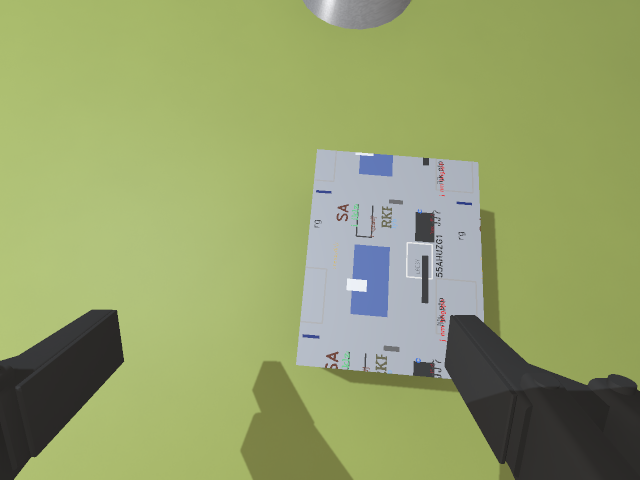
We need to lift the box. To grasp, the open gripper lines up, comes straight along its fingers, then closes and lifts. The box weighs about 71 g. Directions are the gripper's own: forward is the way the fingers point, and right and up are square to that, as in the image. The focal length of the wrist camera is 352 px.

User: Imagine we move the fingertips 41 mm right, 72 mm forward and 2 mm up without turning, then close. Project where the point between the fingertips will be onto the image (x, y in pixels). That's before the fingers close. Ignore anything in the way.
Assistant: (380, 261)

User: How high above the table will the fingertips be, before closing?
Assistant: 12 mm

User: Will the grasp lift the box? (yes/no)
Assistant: yes
